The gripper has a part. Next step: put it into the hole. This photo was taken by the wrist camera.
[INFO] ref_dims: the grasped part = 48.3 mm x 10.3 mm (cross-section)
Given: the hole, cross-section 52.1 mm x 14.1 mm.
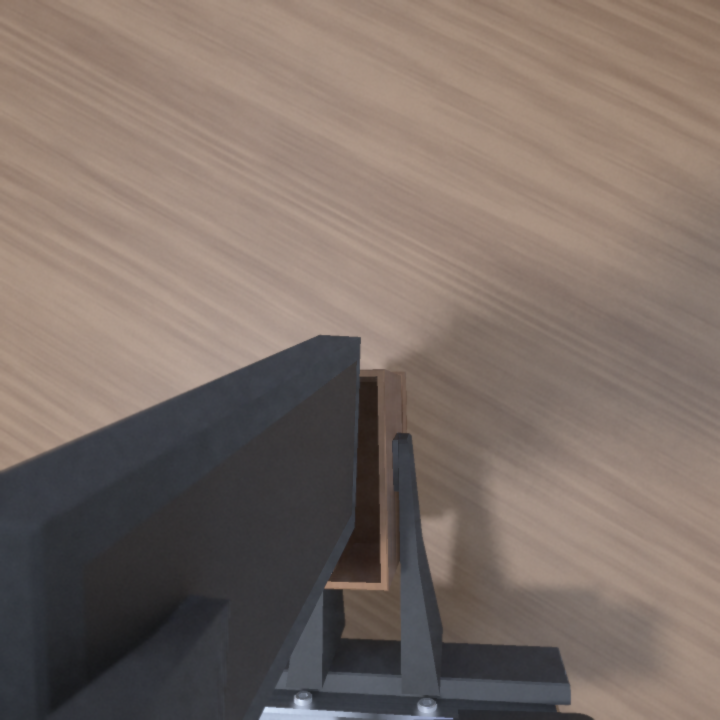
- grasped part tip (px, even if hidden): [337, 432]
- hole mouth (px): [352, 478]
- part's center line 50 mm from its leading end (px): [275, 502]
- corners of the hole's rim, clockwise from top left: [323, 377], [377, 376], [381, 583], [326, 581]
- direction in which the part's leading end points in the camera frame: [0.19, -0.14, 0.97]
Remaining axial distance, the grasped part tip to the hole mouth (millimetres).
Hard to tell when looking along the axis: roughly 1 to 19 mm. A side view would help.
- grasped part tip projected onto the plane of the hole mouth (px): [342, 430]
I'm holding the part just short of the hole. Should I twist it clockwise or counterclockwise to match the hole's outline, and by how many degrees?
Counterclockwise, 5 degrees.
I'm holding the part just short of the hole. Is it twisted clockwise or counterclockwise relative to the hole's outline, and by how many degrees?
Clockwise, 5 degrees.
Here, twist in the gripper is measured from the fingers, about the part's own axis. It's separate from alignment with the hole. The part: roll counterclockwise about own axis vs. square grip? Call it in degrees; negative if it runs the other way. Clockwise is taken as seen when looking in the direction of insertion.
1
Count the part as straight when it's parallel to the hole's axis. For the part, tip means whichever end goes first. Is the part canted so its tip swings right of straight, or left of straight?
Right
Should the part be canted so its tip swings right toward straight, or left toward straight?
Left
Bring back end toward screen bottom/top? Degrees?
Toward screen top, 12°
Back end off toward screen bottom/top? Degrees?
Toward screen bottom, 12°
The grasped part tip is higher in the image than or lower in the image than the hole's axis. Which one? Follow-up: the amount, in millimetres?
higher, 12 mm
